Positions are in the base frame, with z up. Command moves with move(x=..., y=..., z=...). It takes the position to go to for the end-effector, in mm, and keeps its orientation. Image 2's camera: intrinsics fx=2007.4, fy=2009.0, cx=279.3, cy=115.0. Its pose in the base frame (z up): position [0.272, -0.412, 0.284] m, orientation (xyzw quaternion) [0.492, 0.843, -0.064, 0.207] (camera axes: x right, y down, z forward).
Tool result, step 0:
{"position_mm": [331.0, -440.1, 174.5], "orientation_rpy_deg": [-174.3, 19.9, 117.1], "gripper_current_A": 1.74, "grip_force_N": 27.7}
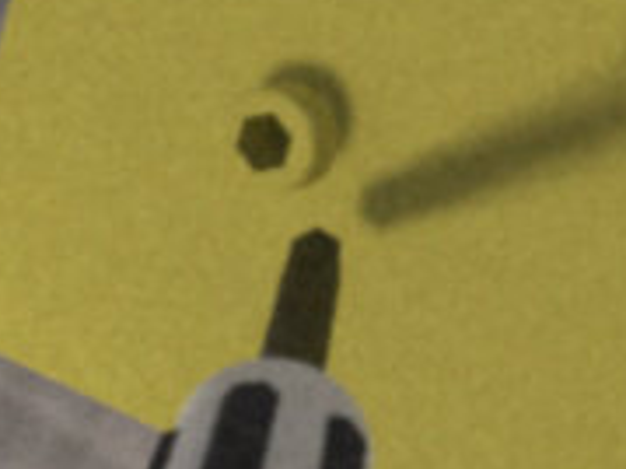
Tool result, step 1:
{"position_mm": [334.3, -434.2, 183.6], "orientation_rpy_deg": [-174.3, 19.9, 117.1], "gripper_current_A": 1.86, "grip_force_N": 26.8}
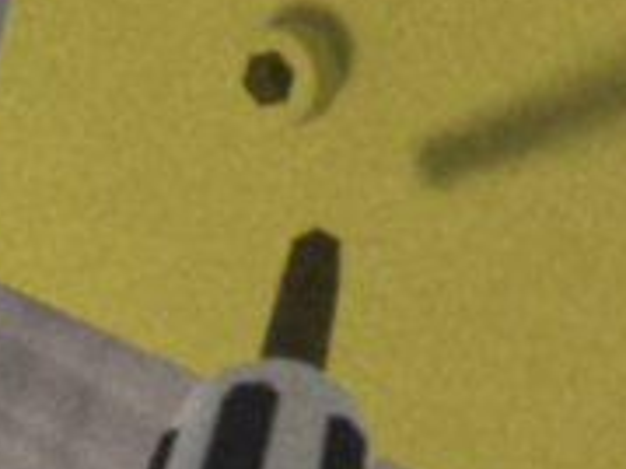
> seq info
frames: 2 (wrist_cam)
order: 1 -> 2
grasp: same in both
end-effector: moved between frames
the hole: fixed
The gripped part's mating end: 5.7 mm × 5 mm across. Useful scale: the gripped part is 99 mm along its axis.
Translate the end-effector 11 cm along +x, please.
move(x=444.3, y=-434.2, z=183.6)
